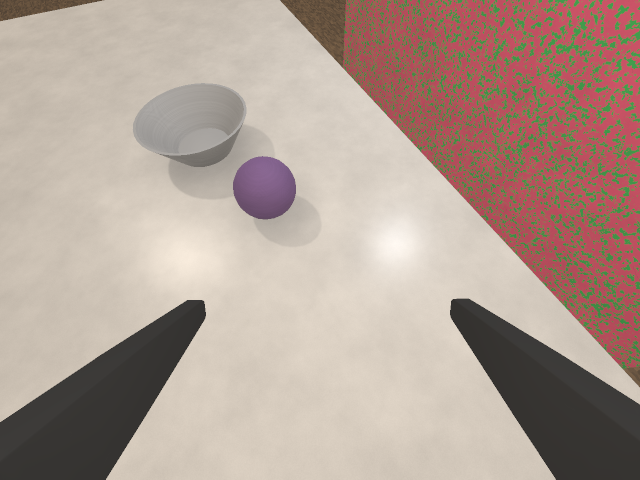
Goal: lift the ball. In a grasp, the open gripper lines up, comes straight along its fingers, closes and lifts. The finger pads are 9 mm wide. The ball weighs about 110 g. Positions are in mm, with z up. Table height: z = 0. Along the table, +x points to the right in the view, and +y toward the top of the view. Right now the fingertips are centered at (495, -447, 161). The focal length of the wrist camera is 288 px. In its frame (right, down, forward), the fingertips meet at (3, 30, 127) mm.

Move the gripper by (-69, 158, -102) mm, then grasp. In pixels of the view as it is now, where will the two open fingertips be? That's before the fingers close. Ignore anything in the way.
(206, 188) and (310, 186)

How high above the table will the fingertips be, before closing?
59 mm

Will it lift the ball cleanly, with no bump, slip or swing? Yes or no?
No
